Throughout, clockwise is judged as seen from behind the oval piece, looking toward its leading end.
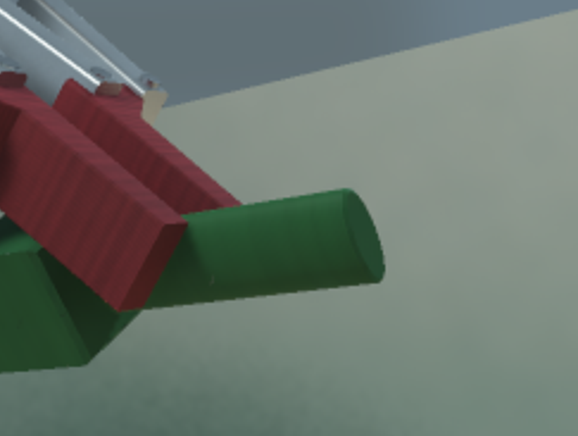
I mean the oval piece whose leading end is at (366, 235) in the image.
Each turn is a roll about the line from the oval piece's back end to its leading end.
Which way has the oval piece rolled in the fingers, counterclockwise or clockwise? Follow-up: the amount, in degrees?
27° clockwise
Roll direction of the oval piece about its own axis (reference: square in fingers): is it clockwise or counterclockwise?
clockwise
